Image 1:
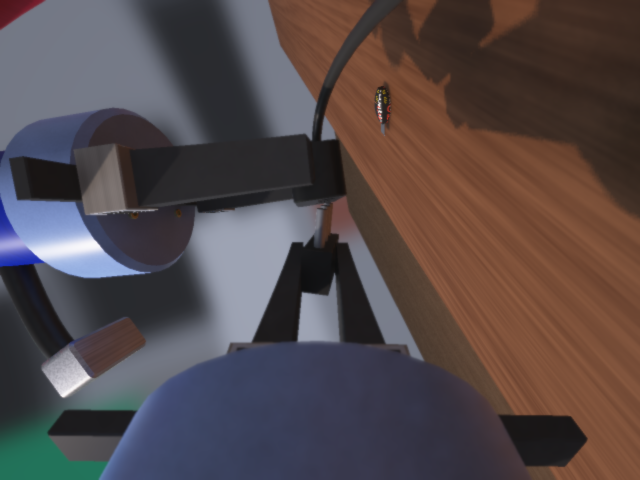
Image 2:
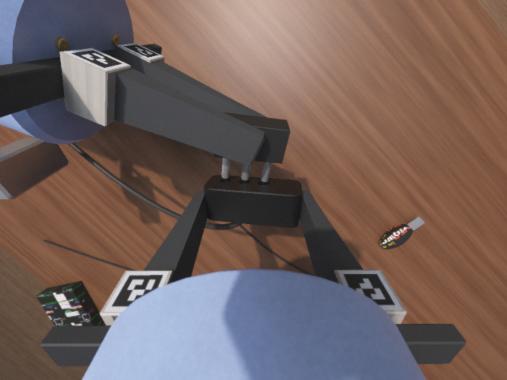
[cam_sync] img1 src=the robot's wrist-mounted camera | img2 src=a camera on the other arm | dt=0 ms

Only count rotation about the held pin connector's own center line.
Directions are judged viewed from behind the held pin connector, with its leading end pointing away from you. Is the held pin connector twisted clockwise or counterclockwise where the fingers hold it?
Counterclockwise

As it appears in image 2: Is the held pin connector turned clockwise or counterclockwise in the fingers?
Counterclockwise

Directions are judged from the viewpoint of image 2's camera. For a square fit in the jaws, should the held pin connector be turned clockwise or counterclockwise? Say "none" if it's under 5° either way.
Clockwise

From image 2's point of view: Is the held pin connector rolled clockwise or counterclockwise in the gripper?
Counterclockwise
